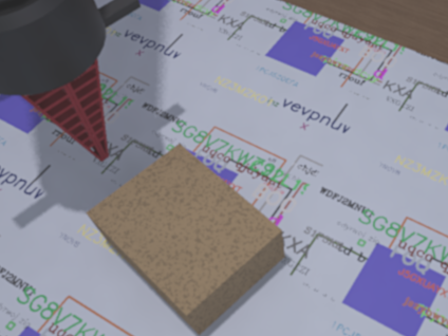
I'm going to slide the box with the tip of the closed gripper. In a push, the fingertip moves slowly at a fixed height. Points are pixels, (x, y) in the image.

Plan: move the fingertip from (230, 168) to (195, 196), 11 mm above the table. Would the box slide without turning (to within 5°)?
No
